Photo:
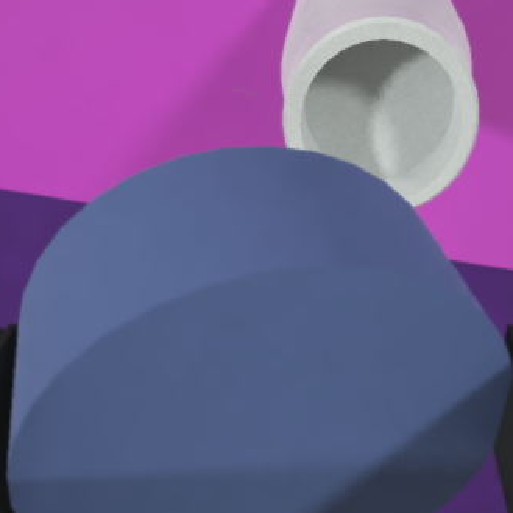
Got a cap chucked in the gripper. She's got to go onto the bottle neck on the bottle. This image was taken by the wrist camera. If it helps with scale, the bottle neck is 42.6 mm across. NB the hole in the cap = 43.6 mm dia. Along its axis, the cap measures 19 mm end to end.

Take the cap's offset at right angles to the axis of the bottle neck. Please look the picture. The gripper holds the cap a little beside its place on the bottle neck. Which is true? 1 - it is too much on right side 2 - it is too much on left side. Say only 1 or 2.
2

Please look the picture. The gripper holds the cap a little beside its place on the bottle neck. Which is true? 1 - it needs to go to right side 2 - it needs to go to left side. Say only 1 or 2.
1

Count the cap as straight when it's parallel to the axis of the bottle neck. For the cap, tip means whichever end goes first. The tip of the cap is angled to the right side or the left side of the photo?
It is angled to the left side.

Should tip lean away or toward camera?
away

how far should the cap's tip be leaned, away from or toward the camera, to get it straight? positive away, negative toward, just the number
+4°

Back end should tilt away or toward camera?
toward

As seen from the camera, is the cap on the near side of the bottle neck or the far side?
near

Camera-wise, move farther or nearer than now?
Farther

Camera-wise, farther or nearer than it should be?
Nearer
